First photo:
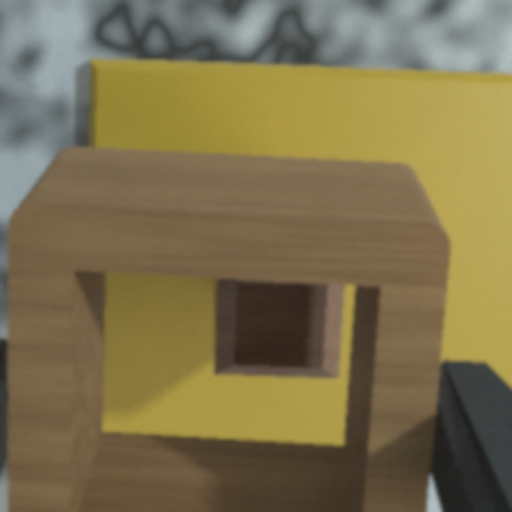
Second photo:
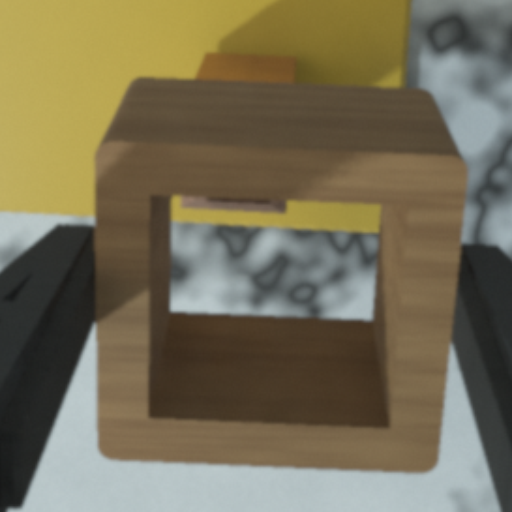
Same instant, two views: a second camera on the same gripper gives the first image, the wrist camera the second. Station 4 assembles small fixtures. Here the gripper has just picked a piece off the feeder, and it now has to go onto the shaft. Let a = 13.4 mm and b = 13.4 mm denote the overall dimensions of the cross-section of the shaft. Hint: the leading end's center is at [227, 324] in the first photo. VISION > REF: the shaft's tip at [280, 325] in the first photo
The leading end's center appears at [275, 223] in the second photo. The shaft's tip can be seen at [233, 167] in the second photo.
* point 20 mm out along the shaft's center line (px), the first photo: [292, 409]
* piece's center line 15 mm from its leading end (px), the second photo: [274, 286]
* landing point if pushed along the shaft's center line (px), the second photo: [278, 193]
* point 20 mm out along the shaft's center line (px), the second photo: [216, 239]
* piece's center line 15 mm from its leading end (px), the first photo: [222, 390]
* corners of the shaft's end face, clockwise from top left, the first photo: [237, 280], [328, 284], [322, 368], [233, 365]

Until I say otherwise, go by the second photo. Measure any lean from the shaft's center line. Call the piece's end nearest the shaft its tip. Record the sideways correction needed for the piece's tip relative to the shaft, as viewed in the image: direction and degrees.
Right, 2°

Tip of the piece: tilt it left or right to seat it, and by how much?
Right by 2°
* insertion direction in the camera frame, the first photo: [0.00, -0.23, 0.97]

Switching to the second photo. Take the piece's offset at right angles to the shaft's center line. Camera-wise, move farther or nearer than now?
Nearer
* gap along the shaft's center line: 8.5 mm
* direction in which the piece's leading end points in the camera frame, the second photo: [0.01, -0.28, 0.96]

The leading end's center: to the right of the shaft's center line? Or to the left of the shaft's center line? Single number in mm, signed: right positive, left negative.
6.1

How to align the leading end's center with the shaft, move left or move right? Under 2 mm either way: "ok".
left
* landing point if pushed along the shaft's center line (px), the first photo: [226, 294]
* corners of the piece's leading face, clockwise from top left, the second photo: [127, 75], [436, 88], [411, 359], [127, 347]

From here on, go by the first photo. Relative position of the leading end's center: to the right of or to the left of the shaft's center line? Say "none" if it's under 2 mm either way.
left

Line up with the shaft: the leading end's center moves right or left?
right
